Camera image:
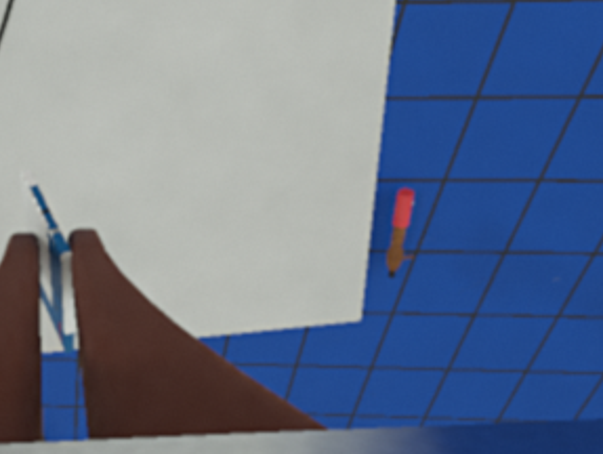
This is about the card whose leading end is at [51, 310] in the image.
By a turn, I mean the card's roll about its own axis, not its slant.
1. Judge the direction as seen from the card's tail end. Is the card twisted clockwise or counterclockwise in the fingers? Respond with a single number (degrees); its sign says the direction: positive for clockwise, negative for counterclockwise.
-17
